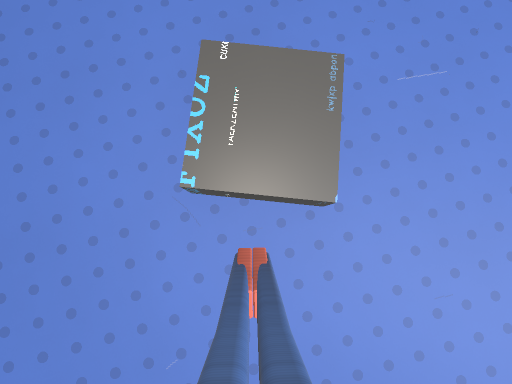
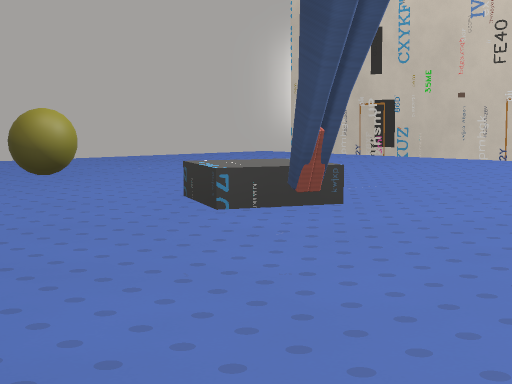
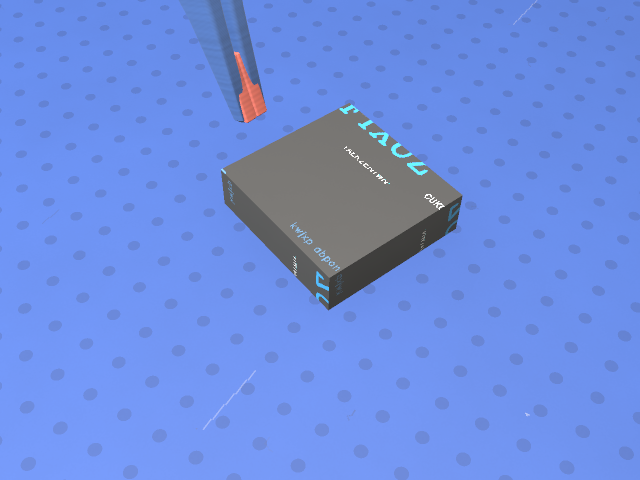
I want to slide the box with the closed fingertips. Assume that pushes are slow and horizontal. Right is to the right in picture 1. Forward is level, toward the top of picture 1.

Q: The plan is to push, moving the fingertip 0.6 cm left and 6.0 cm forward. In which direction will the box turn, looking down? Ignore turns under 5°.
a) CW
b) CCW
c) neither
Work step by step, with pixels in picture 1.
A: The push goes from [252, 258] to [239, 132].
In picture 1, it goes mostly up.
The center of mass is at [264, 126].
The push's line passes left of the center of mass.
Pushing up, left of the center of mass, turns it clockwise.
Answer: a
